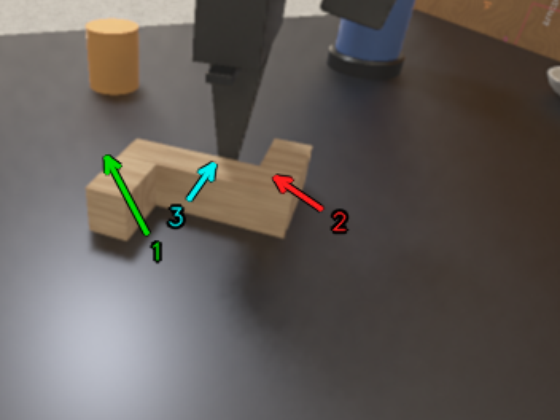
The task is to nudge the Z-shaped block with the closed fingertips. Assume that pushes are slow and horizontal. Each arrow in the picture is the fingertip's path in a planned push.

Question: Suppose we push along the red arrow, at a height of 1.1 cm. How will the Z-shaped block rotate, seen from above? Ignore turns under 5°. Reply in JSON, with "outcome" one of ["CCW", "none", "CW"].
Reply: {"outcome": "CCW"}
